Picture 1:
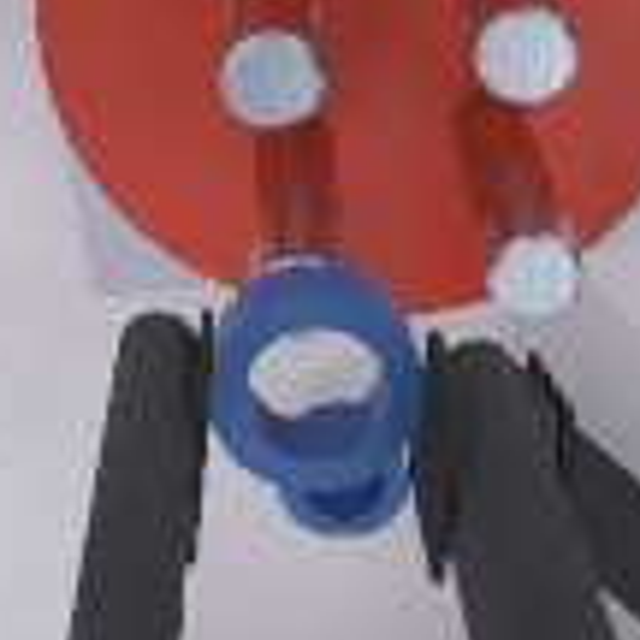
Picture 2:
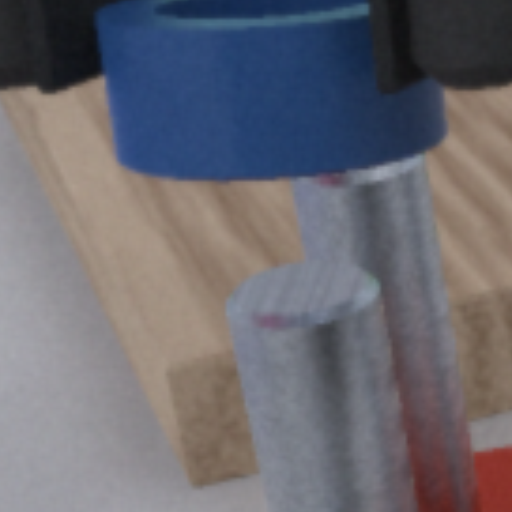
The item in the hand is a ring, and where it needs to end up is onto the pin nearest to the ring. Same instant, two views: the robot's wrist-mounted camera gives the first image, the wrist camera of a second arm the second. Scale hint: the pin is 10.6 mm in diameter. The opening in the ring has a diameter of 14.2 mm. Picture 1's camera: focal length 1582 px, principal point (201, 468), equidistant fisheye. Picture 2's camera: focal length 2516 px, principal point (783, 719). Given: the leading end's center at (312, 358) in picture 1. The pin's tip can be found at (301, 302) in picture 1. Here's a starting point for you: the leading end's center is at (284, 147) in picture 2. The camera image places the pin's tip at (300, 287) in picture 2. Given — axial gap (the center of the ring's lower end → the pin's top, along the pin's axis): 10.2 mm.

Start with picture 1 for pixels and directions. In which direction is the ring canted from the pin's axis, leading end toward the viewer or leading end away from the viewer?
away
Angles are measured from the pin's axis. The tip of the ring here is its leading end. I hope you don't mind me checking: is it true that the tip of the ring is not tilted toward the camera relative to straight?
Yes
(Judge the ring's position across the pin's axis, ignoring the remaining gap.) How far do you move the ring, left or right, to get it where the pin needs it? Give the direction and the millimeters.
1 mm left
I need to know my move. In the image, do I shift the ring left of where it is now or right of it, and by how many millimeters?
Left of it, 1 mm
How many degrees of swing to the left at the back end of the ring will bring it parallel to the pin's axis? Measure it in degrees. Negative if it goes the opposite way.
+1
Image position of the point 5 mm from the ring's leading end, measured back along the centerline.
(314, 378)
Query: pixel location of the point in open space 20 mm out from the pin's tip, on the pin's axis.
(305, 405)
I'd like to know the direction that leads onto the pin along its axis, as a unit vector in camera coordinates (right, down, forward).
[0.03, -0.60, 0.80]
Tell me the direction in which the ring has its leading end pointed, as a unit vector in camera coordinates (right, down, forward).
[0.02, -0.46, 0.89]
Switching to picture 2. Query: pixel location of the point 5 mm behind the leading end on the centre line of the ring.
(274, 70)
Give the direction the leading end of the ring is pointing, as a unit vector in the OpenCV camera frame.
[0.04, 0.91, 0.41]
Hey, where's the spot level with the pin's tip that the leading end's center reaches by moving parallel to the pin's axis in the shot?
(311, 291)
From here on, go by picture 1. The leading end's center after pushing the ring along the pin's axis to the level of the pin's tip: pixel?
(310, 308)
